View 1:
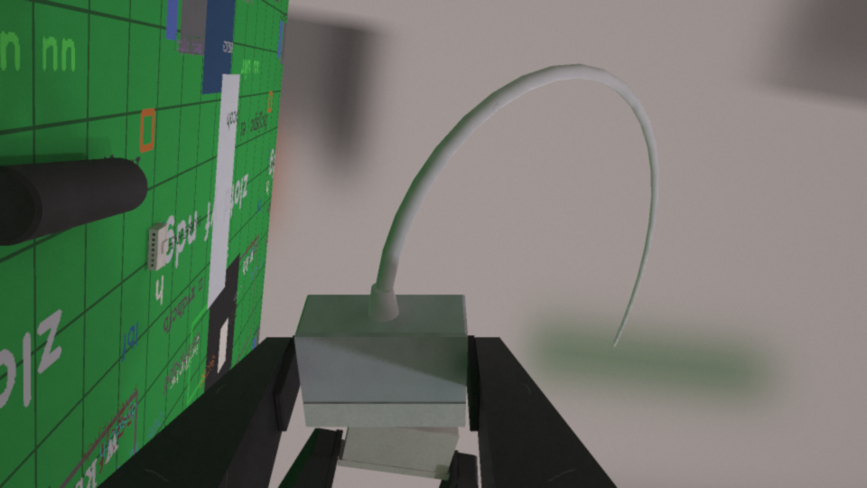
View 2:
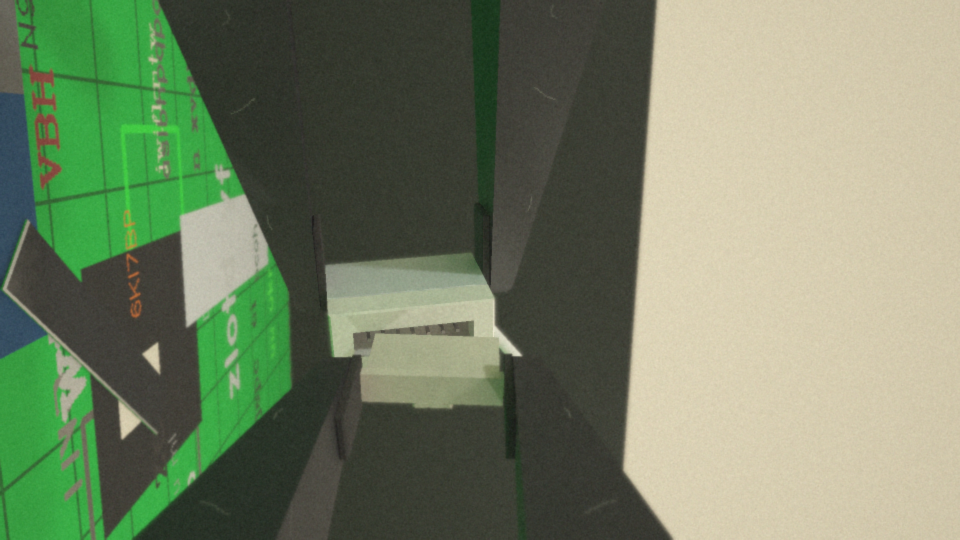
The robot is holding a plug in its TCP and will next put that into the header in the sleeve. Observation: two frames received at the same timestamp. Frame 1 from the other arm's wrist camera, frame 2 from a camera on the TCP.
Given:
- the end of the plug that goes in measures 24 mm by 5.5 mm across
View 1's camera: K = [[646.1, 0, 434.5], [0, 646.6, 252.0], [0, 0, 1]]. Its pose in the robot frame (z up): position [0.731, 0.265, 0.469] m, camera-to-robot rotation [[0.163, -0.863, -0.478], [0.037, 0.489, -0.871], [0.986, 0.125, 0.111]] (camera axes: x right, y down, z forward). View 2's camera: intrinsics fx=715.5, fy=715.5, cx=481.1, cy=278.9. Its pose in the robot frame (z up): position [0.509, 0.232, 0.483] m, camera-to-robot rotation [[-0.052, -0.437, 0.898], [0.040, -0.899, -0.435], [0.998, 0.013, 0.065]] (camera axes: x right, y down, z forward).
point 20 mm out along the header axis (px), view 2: (429, 396)

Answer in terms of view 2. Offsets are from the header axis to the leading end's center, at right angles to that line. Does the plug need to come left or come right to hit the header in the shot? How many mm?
Left, 3.8 mm

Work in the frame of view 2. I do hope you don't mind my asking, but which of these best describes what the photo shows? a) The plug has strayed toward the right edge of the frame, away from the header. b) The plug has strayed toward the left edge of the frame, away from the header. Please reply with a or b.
a
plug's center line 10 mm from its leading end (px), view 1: (397, 449)

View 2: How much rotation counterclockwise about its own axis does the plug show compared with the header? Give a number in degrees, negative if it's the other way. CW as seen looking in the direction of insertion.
-2
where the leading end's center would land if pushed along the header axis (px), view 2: (433, 336)
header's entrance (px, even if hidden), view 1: (387, 404)
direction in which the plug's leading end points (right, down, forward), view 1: [0.22, -0.84, -0.50]
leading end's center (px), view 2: (437, 346)
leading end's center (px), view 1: (406, 418)
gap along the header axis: 4.0 mm
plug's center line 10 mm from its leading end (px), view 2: (433, 376)

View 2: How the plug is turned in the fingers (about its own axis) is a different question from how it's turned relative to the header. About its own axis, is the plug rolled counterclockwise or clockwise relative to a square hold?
clockwise
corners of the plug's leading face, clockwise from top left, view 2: (375, 332), (498, 336), (497, 360), (376, 356)
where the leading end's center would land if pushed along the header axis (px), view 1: (405, 404)

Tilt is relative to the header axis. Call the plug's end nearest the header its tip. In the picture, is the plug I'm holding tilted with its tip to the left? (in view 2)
No

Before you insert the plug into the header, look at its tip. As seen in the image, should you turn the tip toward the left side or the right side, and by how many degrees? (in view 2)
The left side, 13 degrees
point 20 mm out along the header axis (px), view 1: (390, 469)
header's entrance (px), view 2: (414, 338)

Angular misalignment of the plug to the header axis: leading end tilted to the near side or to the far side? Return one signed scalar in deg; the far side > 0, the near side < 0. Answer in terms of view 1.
-2

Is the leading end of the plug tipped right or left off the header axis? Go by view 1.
right
